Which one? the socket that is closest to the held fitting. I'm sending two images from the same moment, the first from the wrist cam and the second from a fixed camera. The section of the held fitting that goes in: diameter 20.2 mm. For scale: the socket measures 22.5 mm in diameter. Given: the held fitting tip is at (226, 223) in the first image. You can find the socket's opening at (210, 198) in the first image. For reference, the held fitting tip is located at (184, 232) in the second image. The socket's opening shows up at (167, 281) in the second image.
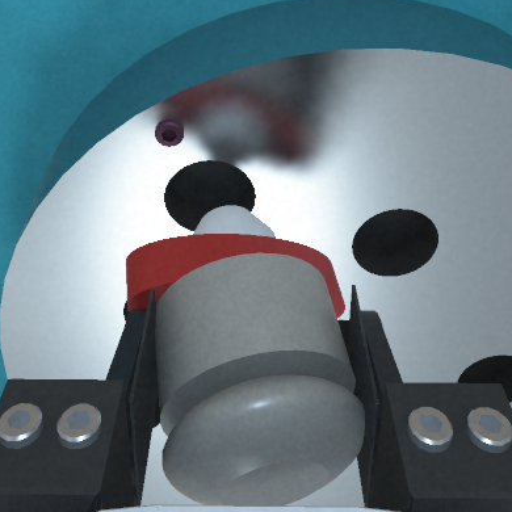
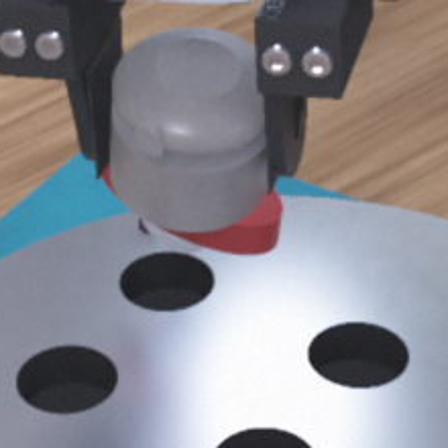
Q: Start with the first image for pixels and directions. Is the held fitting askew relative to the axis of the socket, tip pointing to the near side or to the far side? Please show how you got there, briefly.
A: Tip at (226, 223)
50 mm back along its center line: (270, 464)
If it were straight, that would be at (229, 436)
The difference has a component of 38.3 px to the far side
At about 3.97 px/mm, that's 38.3 / 3.97 = 9.6 mm
Its rear end leans asin(9.6 / 50) = 11° that way, so its tip points to the near side
Answer: near side
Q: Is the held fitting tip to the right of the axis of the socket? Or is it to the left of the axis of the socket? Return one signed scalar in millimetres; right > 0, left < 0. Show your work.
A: Tip at (226, 223), socket at (210, 198)
Gap along the axis ≈ 12.6 mm
Pushed straight in, it lands at (225, 188)
Its miss has a component of 15.5 px right
Scale that way ≈ 4.11 px/mm
Offset = 15.5 / 4.11 = 3.8 mm
Answer: +3.8
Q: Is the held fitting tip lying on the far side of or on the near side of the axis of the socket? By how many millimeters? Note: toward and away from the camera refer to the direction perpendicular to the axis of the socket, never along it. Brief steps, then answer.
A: The first image: tip at (226, 223), socket at (210, 198)
The second image: tip at (184, 232), socket at (167, 281)
Let g be the gap along the axis, d the offset away from the first image's camera, and s the offset to the right in the first image
s ≈ 3.8 mm
In the first image it looks 5.5 mm out along the axis: 0.62 g + 0.78 d - 0.01 s = 5.5
In the second image it looks 10.9 mm out along the axis: 0.78 g - 0.59 d - 0.19 s = 10.9
Solving: g = 12.7 mm, d = -3.0 mm
Answer: 3.0 mm to the near side
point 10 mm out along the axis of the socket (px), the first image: (209, 226)
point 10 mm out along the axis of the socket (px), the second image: (165, 246)
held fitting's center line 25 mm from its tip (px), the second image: (190, 159)
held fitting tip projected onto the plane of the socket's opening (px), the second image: (186, 275)
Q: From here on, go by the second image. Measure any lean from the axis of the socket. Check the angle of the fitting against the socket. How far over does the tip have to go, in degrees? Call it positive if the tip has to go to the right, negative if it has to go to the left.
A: +4°
